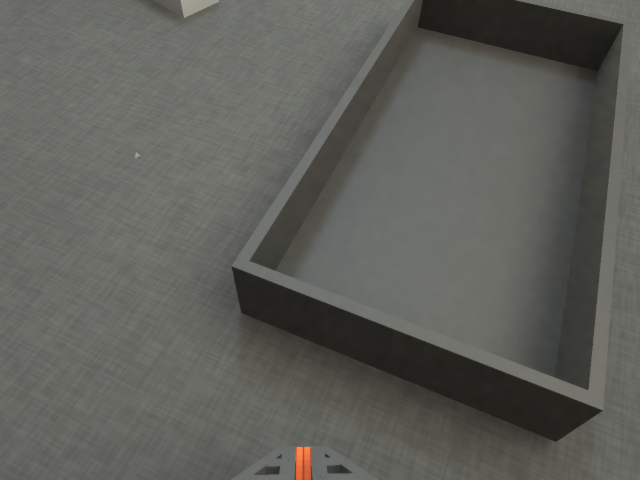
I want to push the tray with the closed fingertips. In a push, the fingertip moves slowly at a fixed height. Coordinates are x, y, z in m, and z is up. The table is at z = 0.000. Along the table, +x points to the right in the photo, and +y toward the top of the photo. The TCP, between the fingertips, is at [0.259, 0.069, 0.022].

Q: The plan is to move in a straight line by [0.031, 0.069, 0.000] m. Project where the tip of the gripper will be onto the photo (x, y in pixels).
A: [399, 241]

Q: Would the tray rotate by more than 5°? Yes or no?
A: No
